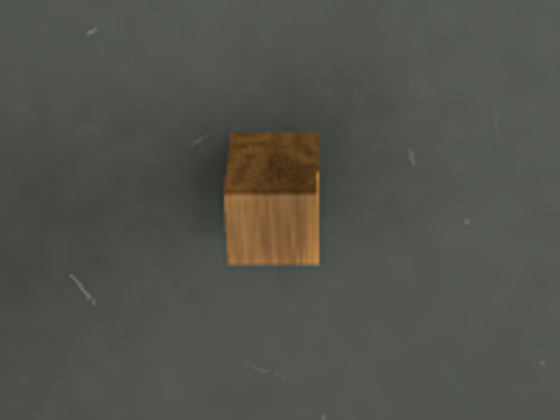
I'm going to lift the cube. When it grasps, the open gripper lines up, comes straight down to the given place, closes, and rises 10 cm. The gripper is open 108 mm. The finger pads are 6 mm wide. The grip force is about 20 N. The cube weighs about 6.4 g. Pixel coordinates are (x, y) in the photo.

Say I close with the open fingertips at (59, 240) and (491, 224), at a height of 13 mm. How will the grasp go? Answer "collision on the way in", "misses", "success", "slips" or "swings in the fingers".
success
